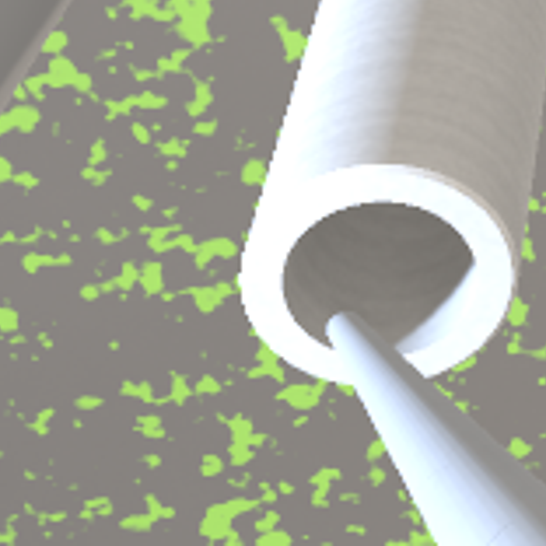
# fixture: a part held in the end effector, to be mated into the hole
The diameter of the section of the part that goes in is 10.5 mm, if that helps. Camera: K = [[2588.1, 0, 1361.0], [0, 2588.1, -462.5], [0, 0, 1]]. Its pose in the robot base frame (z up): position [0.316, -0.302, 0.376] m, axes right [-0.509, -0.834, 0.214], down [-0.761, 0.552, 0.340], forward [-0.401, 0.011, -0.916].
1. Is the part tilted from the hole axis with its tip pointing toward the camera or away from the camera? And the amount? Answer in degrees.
Away, 11 deg
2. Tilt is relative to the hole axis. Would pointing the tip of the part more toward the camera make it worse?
No
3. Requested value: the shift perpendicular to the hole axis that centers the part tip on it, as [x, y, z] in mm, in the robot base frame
[-4.7, 2.8, 0.0]
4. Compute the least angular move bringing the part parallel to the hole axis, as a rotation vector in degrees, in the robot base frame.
[-24, 13, 0]
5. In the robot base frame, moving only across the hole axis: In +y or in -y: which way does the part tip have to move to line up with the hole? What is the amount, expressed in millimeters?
+y, 3 mm
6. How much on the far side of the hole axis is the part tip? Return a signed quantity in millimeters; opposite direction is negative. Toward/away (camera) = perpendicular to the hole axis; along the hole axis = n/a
-5
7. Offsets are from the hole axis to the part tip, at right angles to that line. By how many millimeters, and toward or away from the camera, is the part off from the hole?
5 mm toward the camera.
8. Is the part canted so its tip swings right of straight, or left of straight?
Left
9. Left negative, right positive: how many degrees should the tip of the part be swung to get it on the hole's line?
26°
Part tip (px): (342, 325)
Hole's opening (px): (380, 280)
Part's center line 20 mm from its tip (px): (463, 481)
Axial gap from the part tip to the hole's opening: 12 mm
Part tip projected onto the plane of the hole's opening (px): (369, 215)
